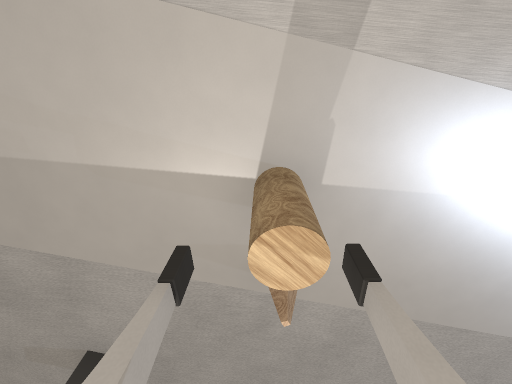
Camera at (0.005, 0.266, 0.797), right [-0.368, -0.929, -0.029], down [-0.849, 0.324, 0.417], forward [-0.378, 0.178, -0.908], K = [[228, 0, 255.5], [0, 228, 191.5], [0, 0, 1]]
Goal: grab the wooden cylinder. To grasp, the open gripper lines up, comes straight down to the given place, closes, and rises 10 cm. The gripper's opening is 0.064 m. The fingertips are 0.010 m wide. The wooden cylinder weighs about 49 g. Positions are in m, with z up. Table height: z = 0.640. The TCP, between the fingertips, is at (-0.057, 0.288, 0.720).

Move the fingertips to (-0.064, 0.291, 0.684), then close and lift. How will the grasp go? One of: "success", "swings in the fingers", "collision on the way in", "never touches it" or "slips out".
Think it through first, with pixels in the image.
Open fingertips: (209, 226) and (319, 224)
Their height above the table: 0.044 m
Way in: clear.
The fingers overlap it by 0.032 m from their tips.
Width at the pads: 0.036 m
Once gripped, the pads press on it head-on.
Weight: about 49 g
Center of mass: (282, 216), 0.002 m horizontally from the middle of where it's gripped
The pads can hold that.
Answer: success

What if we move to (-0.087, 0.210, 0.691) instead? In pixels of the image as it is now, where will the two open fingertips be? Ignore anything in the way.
(361, 222) and (484, 220)

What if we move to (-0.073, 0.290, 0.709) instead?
(210, 267) and (338, 266)
